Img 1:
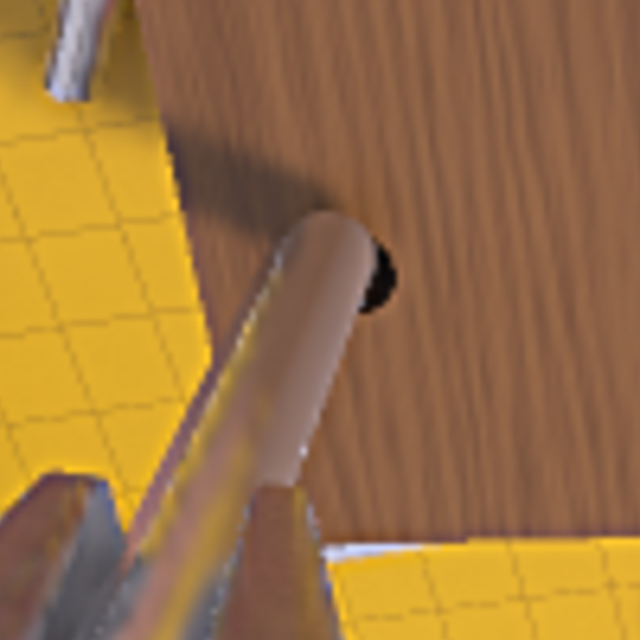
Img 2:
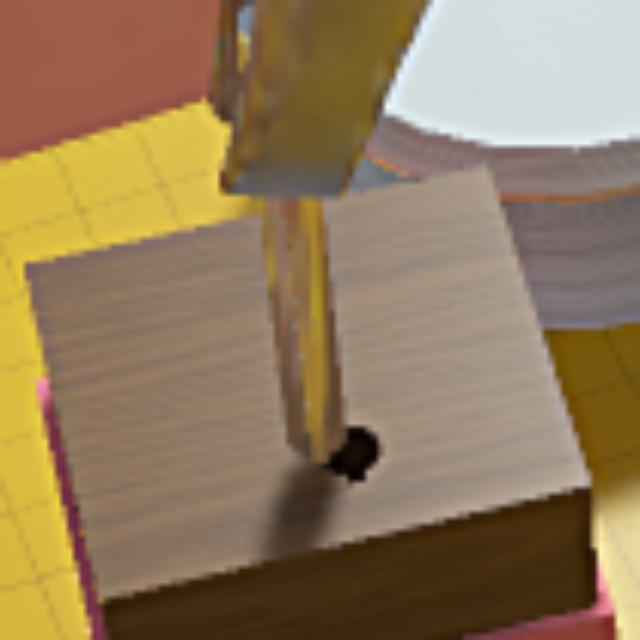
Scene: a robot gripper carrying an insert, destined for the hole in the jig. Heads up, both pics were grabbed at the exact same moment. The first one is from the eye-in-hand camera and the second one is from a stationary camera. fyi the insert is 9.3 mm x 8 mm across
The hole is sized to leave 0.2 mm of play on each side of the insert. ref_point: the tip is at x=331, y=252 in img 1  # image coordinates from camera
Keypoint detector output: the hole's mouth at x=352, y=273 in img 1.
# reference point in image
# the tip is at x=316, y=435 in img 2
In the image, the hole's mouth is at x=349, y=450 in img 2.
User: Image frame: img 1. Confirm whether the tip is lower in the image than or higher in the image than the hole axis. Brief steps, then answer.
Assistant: Tip at x=331, y=252, hole at x=352, y=273
Gap along the axis ≈ 5.0 mm
Pushed straight in, it lands at x=344, y=232
Its miss has a component of 40.8 px up in the image
Scale that way ≈ 10.0 px/mm
Offset = 40.8 / 10.0 = 4.1 mm
Answer: Higher

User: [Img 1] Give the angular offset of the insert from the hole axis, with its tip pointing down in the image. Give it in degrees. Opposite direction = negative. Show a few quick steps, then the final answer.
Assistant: Tip at x=331, y=252
50 mm back along its center line: x=209, y=540
If it were straight, that would be at x=155, y=524
The difference has a component of 16.5 px down in the image
At about 12.74 px/mm, that's 16.5 / 12.74 = 1.3 mm
Its rear end leans asin(1.3 / 50) = 1° that way, so its tip points up in the image
Answer: -1

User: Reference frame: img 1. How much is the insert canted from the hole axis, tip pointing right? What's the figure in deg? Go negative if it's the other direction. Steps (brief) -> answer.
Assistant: Tip at x=331, y=252
50 mm back along its center line: x=209, y=540
If it were straight, that would be at x=155, y=524
The difference has a component of 50.4 px right
At about 14.4 px/mm, that's 50.4 / 14.4 = 3.5 mm
Its rear end leans asin(3.5 / 50) = 4° that way, so its tip points left
Answer: -4

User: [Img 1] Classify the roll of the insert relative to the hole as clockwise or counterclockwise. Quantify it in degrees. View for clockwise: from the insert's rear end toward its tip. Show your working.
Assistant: Across its tip, its midline runs from x=279, y=251 to x=382, y=254
Matched to the hole, that would run from x=280, y=255 to x=382, y=249
So it's rolled about 6° clockwise
Answer: Clockwise, 6 degrees
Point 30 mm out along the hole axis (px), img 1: x=266, y=415
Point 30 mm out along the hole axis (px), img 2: x=330, y=310
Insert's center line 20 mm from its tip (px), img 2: x=305, y=333
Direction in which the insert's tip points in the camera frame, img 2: [-0.05, 0.71, 0.70]
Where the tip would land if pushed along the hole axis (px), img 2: x=319, y=458
